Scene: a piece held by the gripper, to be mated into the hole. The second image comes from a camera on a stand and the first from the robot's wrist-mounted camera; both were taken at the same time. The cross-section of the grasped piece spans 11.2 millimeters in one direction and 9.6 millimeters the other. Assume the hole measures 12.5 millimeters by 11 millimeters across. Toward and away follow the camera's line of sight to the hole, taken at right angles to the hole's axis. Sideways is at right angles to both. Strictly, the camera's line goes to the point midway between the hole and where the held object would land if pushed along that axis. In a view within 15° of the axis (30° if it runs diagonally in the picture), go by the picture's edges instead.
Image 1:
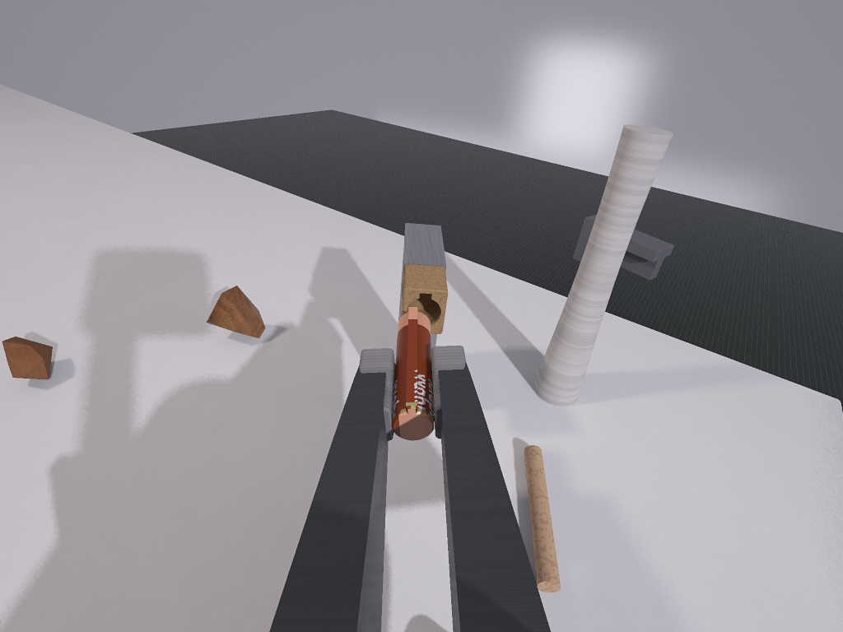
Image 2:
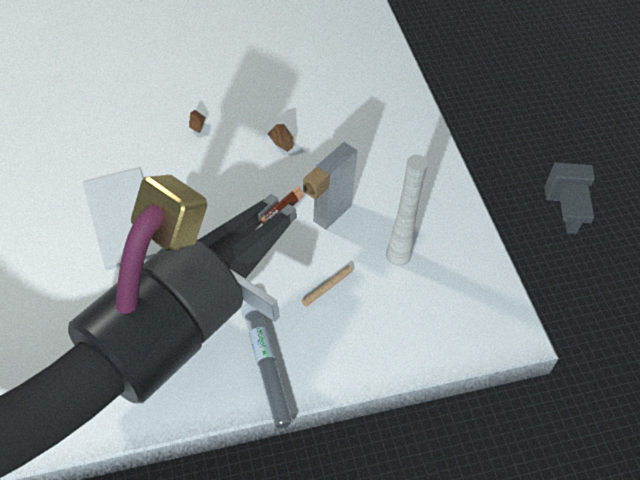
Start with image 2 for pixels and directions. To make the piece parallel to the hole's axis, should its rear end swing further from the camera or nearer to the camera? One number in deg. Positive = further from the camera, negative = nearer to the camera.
-1
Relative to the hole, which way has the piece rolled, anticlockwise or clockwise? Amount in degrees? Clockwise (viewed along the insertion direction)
anticlockwise, 7°
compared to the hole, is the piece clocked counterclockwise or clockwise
counterclockwise
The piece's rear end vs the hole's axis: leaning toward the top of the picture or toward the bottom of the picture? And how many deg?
0°
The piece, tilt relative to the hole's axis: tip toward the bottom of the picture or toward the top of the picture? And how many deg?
0°
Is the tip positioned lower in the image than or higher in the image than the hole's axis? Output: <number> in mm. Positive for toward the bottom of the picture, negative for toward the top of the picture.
-3.3
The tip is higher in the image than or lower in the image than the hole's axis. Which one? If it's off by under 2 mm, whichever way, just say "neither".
higher
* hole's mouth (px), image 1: (423, 312)
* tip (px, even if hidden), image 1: (414, 323)
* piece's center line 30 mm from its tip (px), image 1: (413, 395)
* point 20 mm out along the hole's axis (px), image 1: (425, 352)
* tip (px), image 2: (299, 192)
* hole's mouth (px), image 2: (309, 189)
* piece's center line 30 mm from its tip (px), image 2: (273, 215)
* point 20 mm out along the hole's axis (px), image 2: (292, 204)
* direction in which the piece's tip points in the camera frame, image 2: [0.65, -0.60, 0.46]
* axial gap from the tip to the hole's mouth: 8.1 mm
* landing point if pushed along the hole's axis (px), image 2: (306, 186)
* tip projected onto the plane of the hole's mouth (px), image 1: (414, 309)
